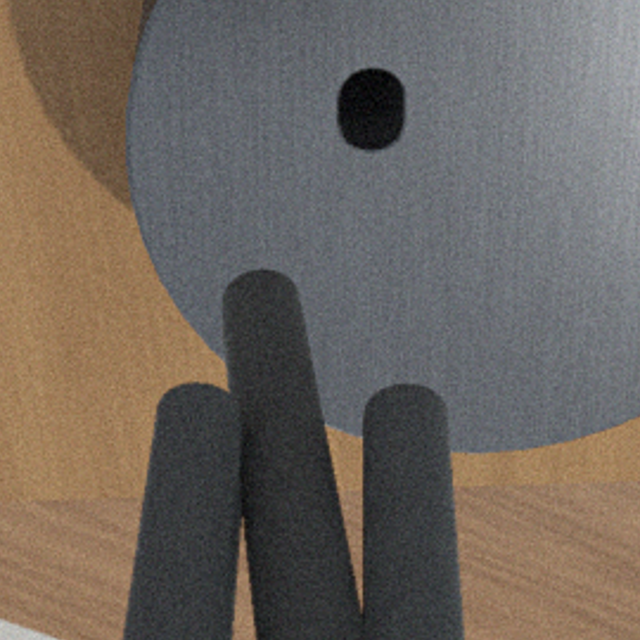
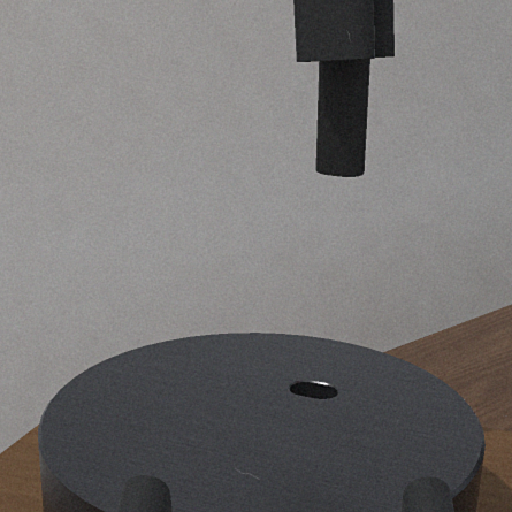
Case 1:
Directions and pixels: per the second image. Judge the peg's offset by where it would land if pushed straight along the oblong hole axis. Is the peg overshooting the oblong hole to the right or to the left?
right

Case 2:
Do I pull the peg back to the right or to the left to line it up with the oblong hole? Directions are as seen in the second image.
left

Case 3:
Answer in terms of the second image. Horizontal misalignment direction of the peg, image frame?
right

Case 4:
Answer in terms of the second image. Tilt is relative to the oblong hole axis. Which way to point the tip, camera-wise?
Toward the camera.

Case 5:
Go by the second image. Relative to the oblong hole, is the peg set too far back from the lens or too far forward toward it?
Too far back from the lens, 13 mm.

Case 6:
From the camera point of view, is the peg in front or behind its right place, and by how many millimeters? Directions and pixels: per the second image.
Behind, 13 mm
